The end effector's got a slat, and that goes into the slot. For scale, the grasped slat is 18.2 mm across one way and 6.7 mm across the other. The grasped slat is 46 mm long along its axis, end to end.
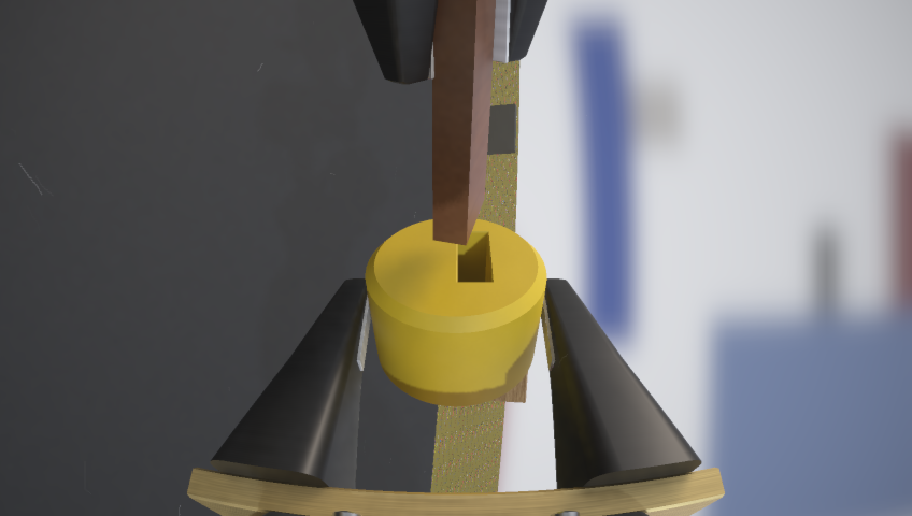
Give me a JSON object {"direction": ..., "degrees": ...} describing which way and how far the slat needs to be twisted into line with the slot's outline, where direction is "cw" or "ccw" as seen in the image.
{"direction": "ccw", "degrees": 14}
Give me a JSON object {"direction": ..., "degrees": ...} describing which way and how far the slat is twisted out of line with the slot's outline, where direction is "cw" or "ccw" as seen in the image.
{"direction": "cw", "degrees": 14}
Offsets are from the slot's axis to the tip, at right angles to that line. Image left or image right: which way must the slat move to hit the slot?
Image right
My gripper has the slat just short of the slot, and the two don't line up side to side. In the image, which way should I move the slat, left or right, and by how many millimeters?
Right, 3 mm
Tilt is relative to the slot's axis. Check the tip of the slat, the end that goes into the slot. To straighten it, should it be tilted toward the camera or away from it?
Toward the camera
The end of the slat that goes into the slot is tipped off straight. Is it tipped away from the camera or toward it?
away
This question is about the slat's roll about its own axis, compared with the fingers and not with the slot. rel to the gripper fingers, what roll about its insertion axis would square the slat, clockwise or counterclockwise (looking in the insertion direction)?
clockwise
